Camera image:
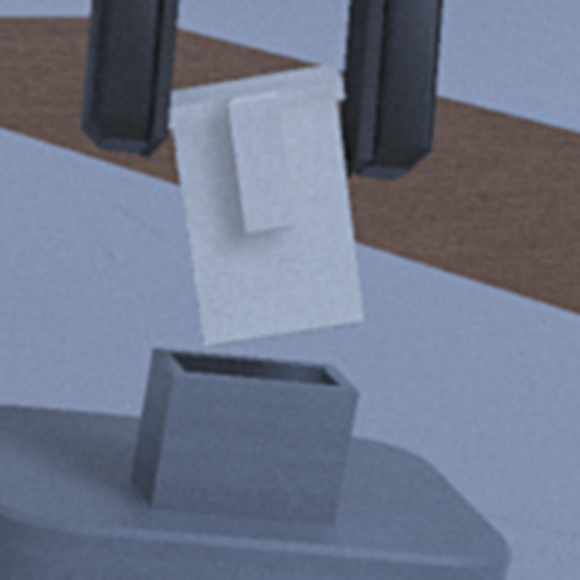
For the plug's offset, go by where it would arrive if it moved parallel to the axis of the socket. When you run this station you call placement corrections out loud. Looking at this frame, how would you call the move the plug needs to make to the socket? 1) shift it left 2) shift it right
1
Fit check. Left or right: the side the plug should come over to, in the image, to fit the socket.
Left
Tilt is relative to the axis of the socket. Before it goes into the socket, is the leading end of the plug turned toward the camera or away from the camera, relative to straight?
away
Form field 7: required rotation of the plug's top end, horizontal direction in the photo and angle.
Right, 17°
